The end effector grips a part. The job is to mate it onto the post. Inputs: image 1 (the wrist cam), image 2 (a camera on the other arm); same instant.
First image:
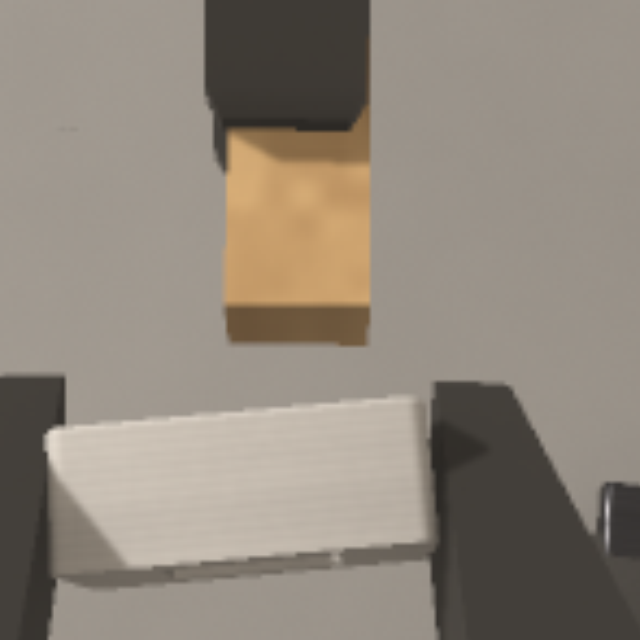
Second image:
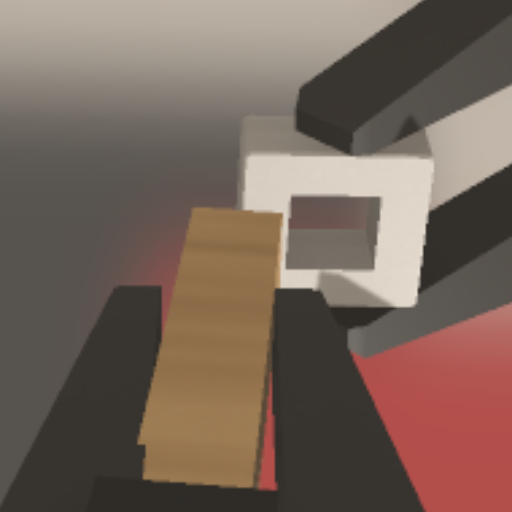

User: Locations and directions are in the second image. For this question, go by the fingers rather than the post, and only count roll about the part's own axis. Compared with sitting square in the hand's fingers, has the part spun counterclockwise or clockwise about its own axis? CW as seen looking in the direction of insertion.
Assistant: Counterclockwise
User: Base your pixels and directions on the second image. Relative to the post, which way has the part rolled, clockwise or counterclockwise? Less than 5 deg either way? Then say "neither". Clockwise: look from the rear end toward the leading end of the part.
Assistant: neither
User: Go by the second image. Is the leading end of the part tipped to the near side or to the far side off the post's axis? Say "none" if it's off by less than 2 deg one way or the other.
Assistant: Far side
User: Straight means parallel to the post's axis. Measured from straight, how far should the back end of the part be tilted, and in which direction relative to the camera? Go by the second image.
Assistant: 5°, away from the camera
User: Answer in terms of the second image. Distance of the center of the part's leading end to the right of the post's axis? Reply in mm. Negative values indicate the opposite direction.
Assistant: 10.3
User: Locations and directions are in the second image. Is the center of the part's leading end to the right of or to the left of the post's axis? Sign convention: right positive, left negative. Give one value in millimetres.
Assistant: 10.3
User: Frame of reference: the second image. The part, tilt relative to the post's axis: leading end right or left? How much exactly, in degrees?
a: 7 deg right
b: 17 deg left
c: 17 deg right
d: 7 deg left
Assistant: a
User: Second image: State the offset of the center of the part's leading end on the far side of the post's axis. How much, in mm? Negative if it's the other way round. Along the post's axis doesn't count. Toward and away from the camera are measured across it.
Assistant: 2.5
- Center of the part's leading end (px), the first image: x=244, y=431
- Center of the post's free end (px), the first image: x=297, y=325
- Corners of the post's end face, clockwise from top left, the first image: x=223, y=304, x=370, y=305, x=367, y=345, x=228, y=344
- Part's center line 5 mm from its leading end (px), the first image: x=250, y=519
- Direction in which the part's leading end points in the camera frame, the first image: [-0.08, -0.92, 0.38]
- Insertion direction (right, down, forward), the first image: [0.01, -0.87, 0.49]
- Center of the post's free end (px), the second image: x=236, y=248
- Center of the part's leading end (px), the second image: x=332, y=233
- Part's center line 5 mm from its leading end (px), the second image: x=328, y=207
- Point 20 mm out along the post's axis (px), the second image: x=251, y=158
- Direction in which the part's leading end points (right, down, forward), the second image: [0.04, 0.41, -0.91]
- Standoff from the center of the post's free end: 9.3 mm
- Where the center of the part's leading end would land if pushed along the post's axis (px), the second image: x=331, y=279
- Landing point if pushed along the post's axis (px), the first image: x=248, y=279
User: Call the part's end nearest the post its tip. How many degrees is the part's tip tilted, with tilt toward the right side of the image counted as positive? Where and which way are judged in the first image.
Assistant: -5°
